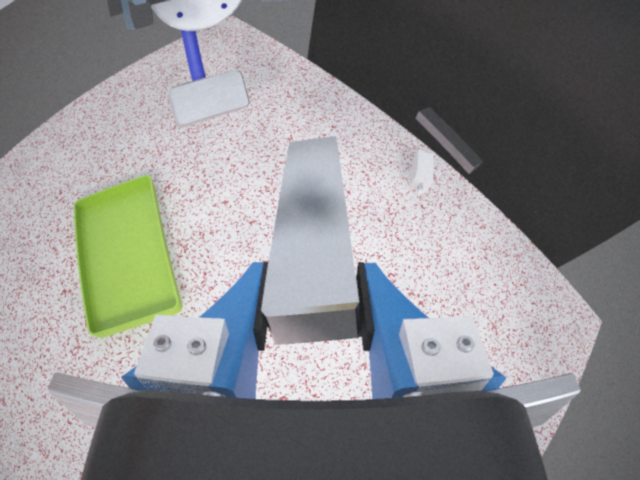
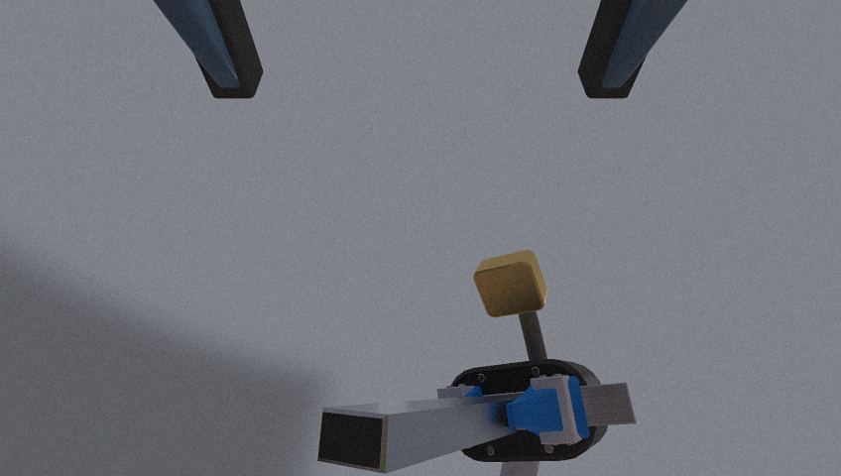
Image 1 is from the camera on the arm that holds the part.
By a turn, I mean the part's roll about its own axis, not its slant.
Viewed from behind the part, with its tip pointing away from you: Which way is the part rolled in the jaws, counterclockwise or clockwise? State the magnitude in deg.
Counterclockwise, 8°
